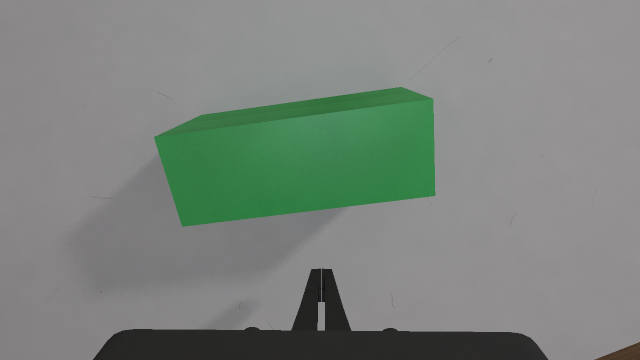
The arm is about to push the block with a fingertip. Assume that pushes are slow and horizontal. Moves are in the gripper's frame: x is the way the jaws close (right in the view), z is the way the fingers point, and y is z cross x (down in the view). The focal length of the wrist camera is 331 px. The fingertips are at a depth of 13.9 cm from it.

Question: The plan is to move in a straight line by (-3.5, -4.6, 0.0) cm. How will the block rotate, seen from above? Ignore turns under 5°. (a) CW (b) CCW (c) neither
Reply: a

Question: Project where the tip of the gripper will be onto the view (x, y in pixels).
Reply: (228, 169)
